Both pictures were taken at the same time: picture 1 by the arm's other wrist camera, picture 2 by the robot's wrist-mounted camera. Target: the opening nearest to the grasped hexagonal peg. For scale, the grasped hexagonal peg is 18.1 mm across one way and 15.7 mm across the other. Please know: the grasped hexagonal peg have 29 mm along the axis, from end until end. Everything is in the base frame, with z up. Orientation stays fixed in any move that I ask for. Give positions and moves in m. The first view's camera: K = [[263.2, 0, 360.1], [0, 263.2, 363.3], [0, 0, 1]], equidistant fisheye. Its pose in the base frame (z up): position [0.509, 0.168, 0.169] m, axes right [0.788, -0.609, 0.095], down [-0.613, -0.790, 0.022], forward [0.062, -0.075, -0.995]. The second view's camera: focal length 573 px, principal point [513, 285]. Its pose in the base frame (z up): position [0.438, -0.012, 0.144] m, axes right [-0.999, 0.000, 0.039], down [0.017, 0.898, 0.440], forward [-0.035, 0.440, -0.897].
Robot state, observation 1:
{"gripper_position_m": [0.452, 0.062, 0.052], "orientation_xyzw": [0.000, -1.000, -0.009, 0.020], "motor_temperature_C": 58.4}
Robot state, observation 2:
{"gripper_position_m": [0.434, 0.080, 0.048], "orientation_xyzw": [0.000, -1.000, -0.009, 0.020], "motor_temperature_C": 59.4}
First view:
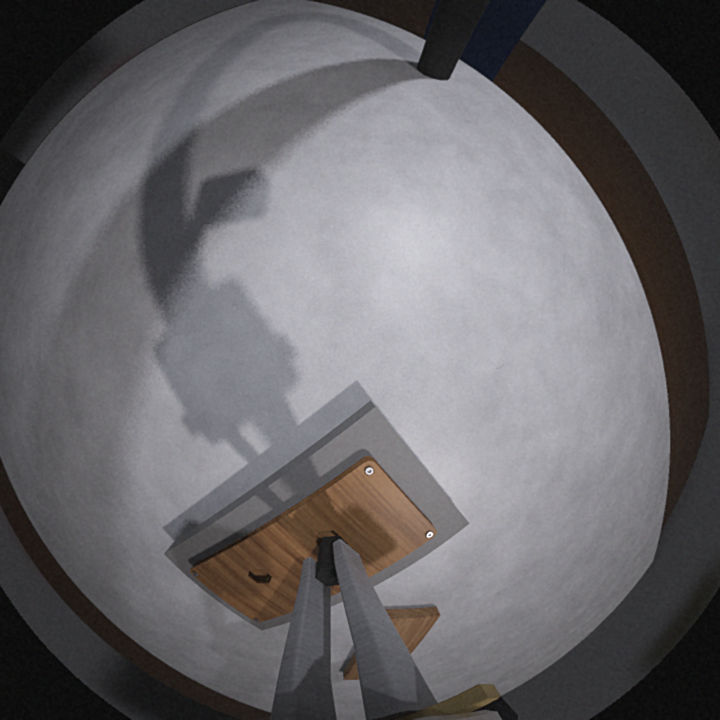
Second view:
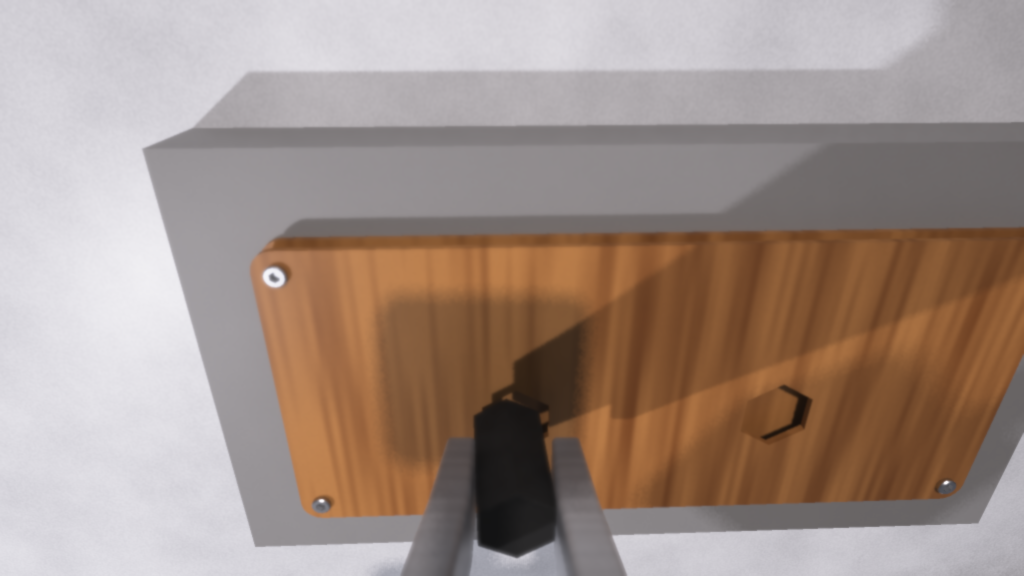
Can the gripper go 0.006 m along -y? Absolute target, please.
[0.434, 0.074, 0.048]
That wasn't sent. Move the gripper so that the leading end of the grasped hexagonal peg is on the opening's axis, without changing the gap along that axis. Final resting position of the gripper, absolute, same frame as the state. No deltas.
[0.432, 0.082, 0.048]
